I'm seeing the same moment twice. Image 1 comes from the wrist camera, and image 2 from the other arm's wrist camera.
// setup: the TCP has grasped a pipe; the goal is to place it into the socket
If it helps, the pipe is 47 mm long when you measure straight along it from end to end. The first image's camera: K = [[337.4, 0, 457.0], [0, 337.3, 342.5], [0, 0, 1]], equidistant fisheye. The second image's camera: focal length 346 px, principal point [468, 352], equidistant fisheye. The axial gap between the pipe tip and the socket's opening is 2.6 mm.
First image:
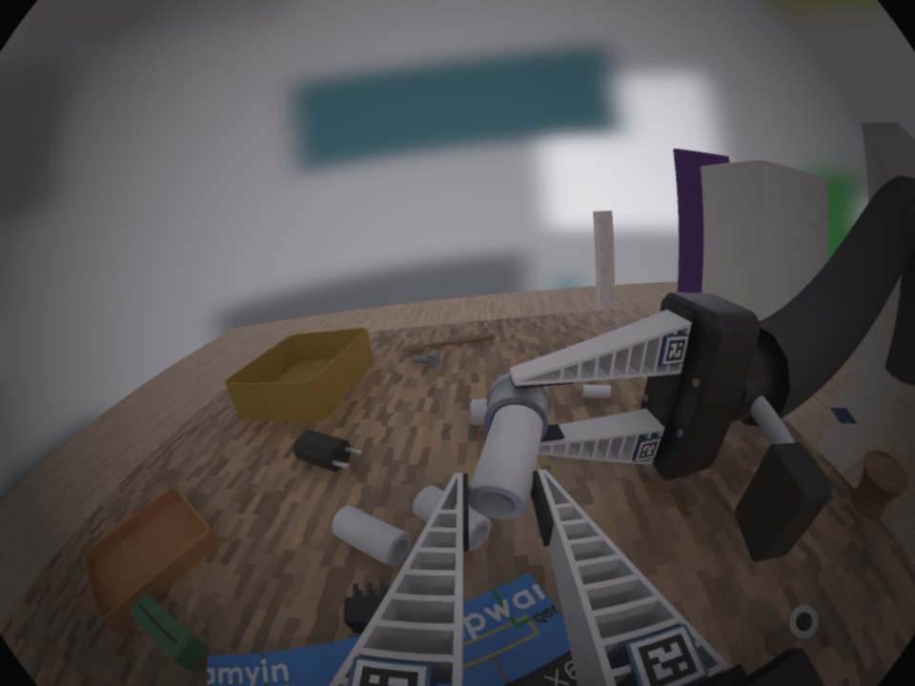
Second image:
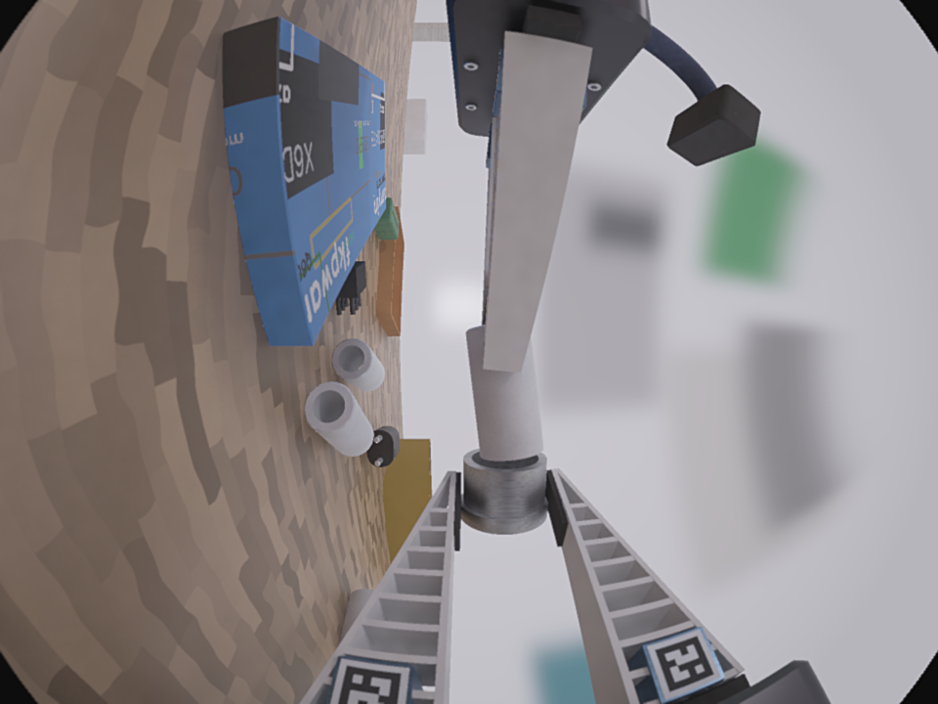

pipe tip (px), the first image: [517, 424]
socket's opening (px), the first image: [515, 424]
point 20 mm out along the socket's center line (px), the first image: [511, 450]
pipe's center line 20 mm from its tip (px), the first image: [510, 454]
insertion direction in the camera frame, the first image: [0.23, -0.37, 0.90]
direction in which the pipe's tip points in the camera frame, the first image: [0.30, -0.48, 0.83]
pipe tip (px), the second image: [511, 451]
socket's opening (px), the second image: [505, 457]
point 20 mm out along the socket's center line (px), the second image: [506, 406]
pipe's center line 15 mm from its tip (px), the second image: [507, 412]
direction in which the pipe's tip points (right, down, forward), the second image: [0.12, 0.99, -0.06]
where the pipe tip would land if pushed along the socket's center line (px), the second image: [511, 458]
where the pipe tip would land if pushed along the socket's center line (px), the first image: [518, 420]
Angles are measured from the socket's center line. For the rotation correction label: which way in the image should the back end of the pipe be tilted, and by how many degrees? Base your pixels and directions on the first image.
Right, 4°
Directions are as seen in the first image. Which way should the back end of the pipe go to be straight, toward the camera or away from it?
Toward the camera, by 7°.
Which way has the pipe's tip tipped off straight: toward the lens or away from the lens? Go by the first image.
Toward the lens, by 7°.
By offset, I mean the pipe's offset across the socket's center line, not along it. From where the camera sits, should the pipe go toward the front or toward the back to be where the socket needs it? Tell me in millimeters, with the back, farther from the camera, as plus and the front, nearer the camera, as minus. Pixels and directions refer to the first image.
+2 mm
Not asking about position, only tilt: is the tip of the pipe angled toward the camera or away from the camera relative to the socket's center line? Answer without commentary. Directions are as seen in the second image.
toward
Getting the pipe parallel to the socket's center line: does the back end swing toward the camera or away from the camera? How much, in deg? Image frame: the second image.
toward, 4 degrees
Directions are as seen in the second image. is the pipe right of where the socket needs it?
yes
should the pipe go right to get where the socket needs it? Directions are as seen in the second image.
no
